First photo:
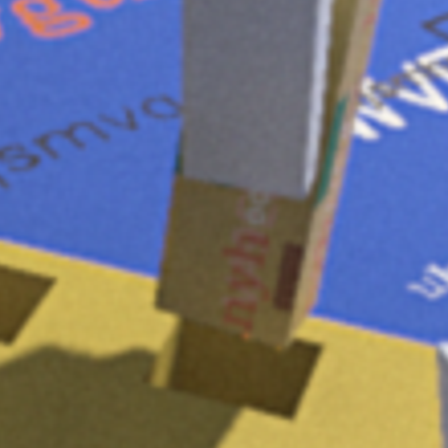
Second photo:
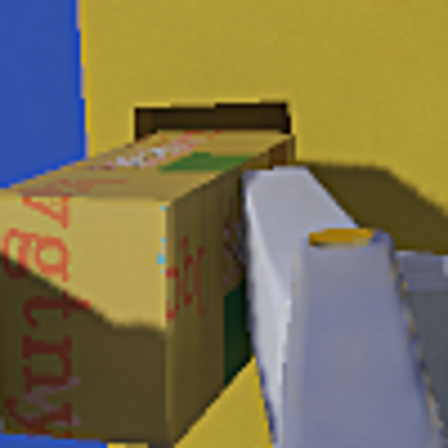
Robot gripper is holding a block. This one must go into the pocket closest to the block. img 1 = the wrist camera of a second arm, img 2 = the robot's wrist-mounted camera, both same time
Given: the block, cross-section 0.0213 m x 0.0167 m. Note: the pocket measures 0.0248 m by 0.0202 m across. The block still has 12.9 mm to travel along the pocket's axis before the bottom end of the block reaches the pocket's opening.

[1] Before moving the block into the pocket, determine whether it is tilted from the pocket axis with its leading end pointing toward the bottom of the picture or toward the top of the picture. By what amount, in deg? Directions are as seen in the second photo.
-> 1° down
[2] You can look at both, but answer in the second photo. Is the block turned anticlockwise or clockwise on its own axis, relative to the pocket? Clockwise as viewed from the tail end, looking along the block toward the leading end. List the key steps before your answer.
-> Across its leading end, its midline runs from [228, 135] to [229, 300]
Matched to the pocket, that would run from [225, 135] to [233, 300]
So it's rolled about 3° clockwise
=> Clockwise
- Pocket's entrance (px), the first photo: [235, 362]
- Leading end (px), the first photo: [235, 307]
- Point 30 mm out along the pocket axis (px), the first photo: [251, 208]
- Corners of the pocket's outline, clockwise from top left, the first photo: [182, 309], [325, 344], [293, 421], [141, 381]
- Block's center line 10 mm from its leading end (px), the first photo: [245, 250]
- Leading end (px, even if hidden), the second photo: [229, 218]
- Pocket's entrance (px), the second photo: [215, 198]
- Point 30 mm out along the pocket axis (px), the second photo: [200, 243]
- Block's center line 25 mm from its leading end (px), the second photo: [176, 253]
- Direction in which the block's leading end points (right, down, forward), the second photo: [0.34, -0.10, 0.94]
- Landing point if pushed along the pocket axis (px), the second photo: [233, 200]
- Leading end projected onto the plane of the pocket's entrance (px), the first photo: [229, 371]
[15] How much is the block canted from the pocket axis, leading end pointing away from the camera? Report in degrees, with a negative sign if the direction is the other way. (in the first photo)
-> -9
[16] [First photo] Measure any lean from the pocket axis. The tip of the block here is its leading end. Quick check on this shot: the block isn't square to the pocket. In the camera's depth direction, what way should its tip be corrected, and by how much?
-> Away from the camera, 9°
